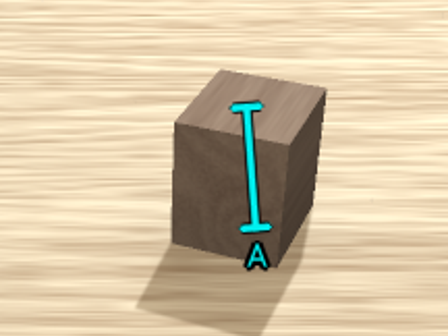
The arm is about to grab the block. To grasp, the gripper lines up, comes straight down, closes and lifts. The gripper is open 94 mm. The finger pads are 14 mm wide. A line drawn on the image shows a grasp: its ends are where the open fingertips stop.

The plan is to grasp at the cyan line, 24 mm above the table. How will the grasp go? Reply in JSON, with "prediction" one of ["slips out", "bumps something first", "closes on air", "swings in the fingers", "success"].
{"prediction": "success"}
